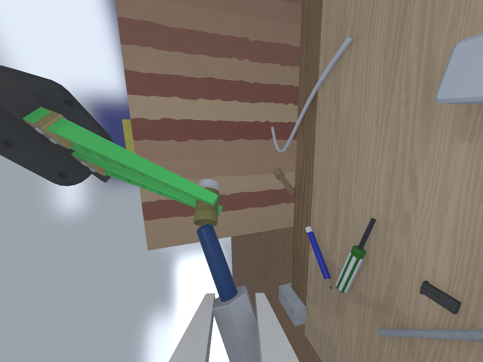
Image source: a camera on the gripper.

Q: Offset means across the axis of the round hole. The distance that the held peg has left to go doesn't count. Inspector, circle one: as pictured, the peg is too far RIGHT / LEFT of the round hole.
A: Left
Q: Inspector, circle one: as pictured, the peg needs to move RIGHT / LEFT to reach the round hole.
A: Right
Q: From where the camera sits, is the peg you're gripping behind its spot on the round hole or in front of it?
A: In front
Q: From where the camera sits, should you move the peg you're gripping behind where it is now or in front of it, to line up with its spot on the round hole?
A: Behind
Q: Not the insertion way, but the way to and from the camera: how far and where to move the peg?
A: 3.9 mm farther from the camera
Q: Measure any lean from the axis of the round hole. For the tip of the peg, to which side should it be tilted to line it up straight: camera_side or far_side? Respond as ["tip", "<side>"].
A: ["tip", "far_side"]
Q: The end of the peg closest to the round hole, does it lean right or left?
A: It leans left.
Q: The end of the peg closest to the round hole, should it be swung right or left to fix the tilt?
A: It should be swung right.
